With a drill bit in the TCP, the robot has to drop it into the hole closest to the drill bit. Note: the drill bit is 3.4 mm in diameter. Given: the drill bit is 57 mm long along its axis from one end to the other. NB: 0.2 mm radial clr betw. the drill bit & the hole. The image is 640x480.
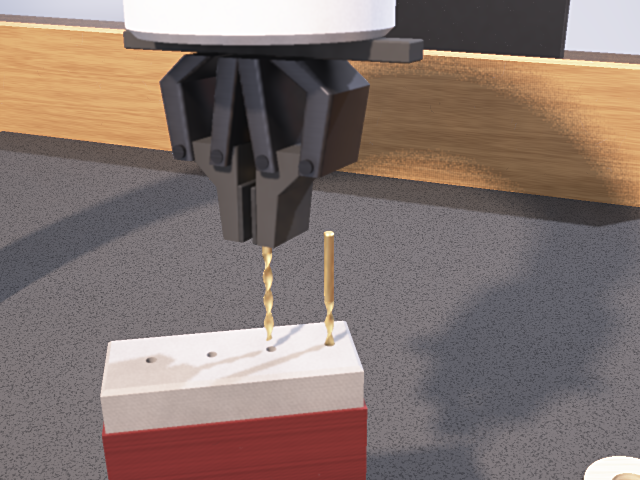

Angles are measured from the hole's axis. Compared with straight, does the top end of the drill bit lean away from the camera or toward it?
away
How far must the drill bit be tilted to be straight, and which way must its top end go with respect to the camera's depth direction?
6.9 degrees, top end toward the camera
